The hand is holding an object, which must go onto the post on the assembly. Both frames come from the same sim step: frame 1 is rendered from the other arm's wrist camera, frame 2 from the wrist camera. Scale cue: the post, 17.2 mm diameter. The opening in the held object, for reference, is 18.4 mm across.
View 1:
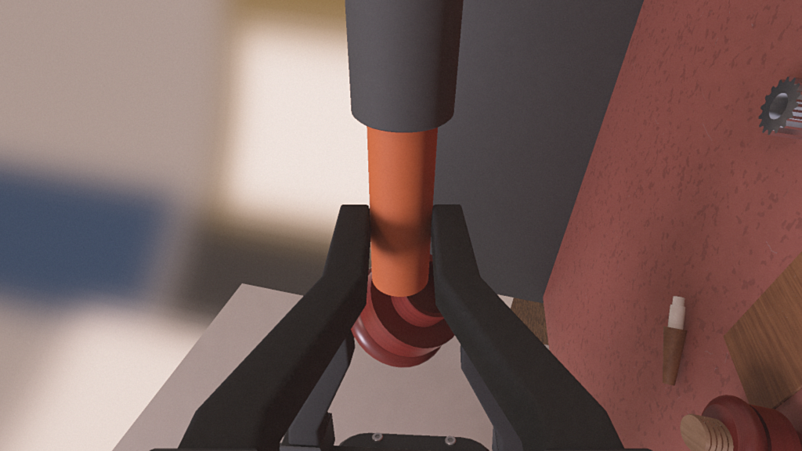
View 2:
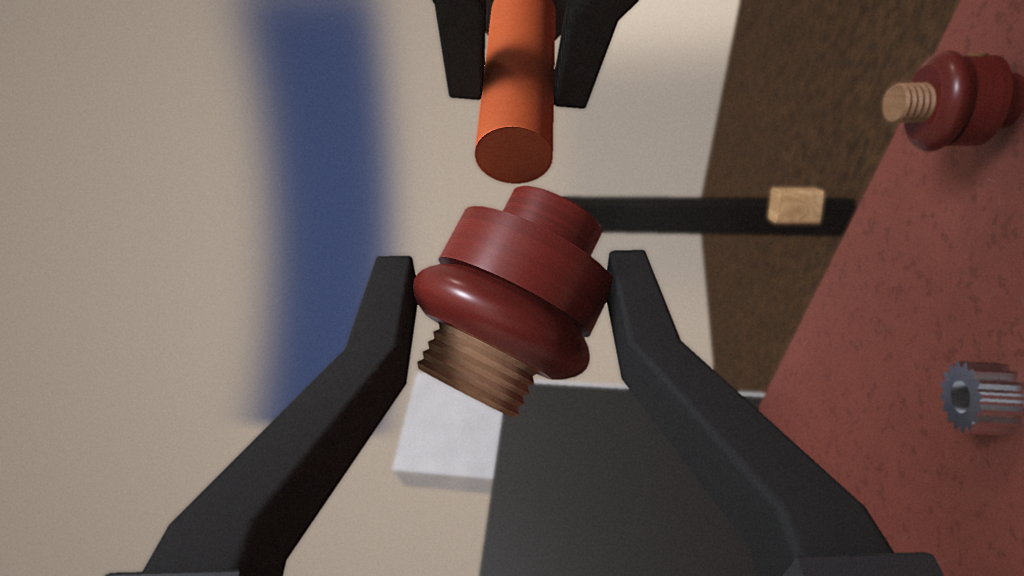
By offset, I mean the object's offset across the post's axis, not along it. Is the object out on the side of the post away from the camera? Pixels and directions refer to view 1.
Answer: Yes

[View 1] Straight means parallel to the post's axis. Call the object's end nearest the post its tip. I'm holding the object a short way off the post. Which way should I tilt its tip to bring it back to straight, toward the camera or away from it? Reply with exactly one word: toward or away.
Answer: away

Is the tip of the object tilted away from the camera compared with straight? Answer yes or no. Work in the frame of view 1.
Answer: no

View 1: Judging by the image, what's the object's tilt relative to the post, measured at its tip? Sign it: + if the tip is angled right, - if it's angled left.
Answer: 24°

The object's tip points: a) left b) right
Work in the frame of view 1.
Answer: b

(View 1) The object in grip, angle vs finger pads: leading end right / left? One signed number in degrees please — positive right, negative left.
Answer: 28

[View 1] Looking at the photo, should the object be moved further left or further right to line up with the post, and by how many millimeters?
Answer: Further left, 10.2 mm

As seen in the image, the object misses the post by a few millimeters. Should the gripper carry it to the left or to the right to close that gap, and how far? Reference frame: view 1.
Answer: To the left, 10.2 mm
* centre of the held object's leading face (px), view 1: (431, 286)
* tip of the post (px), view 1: (400, 276)
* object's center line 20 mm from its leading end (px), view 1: (407, 306)
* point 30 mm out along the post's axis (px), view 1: (399, 340)
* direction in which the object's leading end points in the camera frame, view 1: [0.39, -0.47, -0.79]
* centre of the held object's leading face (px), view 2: (557, 212)
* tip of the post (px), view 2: (513, 157)
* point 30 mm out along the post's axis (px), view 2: (506, 270)
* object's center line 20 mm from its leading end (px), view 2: (516, 292)
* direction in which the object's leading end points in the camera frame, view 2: [0.45, -0.88, 0.16]
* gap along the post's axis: 9.6 mm
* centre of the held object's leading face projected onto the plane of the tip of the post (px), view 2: (557, 179)
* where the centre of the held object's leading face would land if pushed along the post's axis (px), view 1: (433, 264)

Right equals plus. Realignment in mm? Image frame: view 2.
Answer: -10.1 mm

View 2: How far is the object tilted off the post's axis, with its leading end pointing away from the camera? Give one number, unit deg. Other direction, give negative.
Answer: -21
